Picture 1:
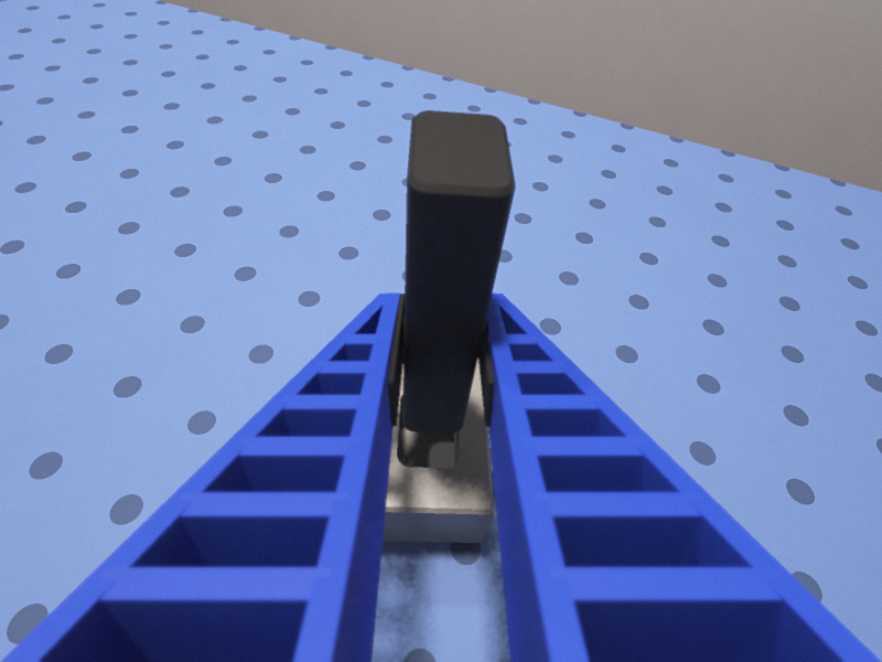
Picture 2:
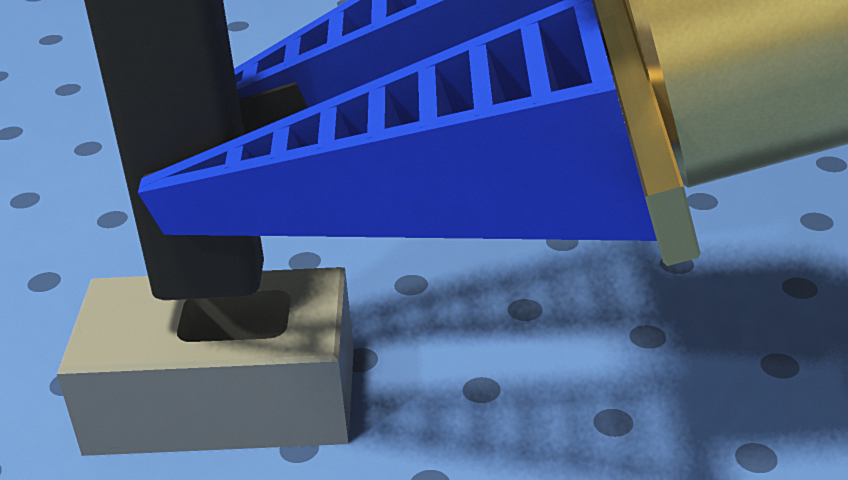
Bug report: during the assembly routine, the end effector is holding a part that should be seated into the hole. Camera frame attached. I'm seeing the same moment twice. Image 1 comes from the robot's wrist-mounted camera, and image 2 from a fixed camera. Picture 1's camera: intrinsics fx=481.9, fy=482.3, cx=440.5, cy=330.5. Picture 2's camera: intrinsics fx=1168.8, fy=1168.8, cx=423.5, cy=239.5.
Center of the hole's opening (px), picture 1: (428, 426)
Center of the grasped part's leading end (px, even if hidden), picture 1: (433, 395)
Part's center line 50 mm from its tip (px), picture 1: (447, 264)
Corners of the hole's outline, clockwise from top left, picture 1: (400, 389), (458, 391), (459, 468), (395, 466)
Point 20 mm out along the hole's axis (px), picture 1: (432, 389)
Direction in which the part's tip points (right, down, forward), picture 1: [-0.07, 0.63, 0.77]
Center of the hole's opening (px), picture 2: (234, 315)
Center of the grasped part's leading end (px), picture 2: (209, 278)
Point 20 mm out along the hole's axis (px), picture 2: (221, 244)
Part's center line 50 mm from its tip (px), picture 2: (171, 79)
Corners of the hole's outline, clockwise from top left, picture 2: (186, 294), (292, 289), (285, 337), (174, 342)
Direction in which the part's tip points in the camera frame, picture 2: [0.05, 0.81, 0.58]
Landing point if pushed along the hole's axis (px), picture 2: (216, 314)
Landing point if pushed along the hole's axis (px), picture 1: (431, 414)
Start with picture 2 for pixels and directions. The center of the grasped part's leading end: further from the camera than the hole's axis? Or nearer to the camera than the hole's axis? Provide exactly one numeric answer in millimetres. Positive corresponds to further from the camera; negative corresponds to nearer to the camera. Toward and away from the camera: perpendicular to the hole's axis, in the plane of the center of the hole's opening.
+1.6
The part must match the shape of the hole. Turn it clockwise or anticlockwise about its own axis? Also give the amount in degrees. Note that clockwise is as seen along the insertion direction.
0°
